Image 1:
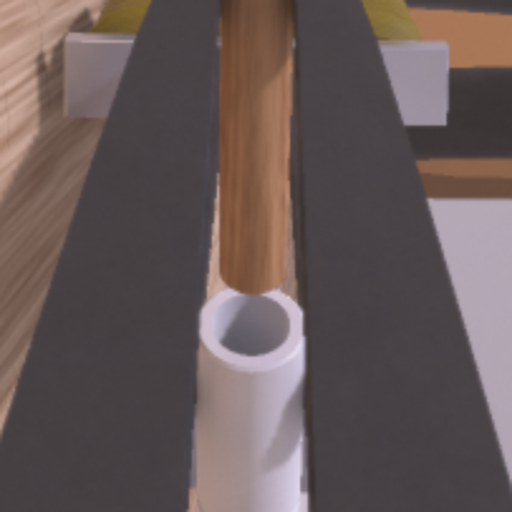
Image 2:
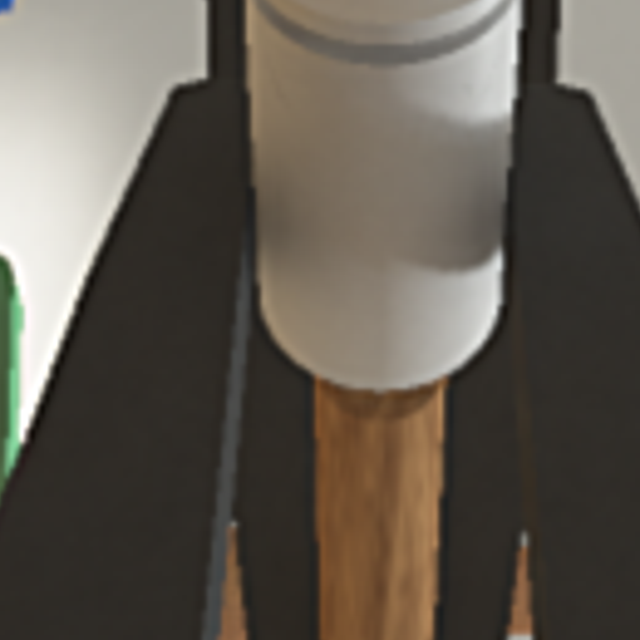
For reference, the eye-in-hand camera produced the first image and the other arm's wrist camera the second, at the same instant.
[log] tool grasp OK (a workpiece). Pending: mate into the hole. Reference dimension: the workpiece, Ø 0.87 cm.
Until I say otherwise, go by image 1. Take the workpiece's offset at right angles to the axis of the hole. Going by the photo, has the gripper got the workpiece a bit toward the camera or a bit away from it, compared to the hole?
A bit toward the camera, 2.1 mm.
